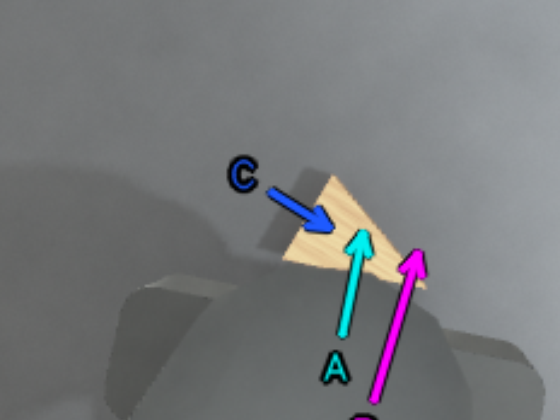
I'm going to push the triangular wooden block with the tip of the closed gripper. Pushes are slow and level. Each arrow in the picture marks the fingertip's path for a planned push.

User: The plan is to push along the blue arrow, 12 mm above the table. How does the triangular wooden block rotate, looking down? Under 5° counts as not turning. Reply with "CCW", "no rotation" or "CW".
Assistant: no rotation

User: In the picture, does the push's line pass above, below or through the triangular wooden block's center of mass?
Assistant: Through it

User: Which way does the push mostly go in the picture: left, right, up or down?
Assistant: right

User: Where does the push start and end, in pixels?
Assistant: From (271, 192) to (328, 227)
